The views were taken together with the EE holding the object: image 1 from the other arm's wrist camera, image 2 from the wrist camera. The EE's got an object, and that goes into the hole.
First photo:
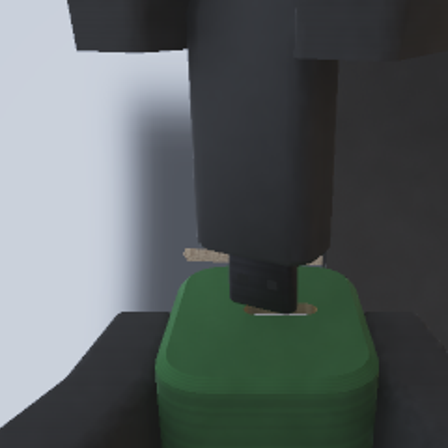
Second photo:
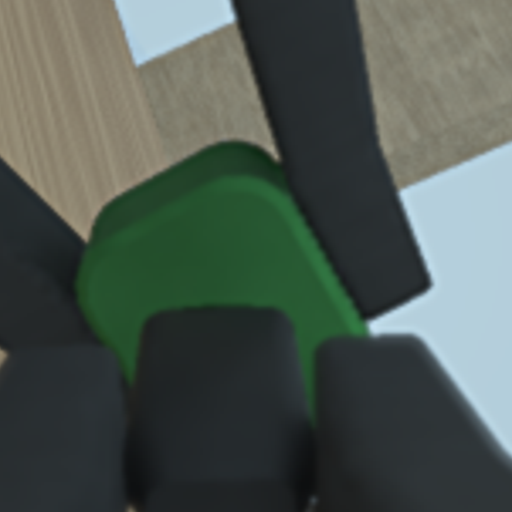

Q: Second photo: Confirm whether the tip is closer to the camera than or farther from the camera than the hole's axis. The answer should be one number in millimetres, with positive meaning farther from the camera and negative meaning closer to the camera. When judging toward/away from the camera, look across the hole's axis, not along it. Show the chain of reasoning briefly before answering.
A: The second photo: tip at (217, 315), hole at (224, 354)
The first photo: tip at (262, 304), hole at (280, 309)
Let g be the gap along the axis, d the offset away from the second photo's camera, and s the offset to the right in the second photo
s ≈ -0.6 mm
In the second photo it looks -3.8 mm out along the axis: 0.42 g + 0.91 d + 0.01 s = -3.8
In the first photo it looks 0.5 mm out along the axis: 0.9 g + 0.39 d + 0.19 s = 0.5
Solving: g = 3.1 mm, d = -5.6 mm
=> -5.6
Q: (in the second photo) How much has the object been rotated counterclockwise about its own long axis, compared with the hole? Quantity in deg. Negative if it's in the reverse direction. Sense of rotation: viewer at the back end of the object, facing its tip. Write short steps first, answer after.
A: Across its tip, its midline runs from (175, 317) to (258, 314)
Matched to the hole, that would run from (181, 335) to (253, 296)
So it's rolled about 28° clockwise
=> -28
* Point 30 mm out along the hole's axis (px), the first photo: (282, 48)
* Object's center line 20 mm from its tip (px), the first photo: (262, 124)
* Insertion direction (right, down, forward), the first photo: [0.00, 0.92, 0.39]
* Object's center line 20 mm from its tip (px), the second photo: (219, 409)
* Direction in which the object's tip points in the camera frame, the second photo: [-0.04, -0.32, 0.95]
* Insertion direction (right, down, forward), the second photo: [-0.04, -0.33, 0.94]
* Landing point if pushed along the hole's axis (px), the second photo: (216, 303)
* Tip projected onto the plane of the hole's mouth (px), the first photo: (262, 329)
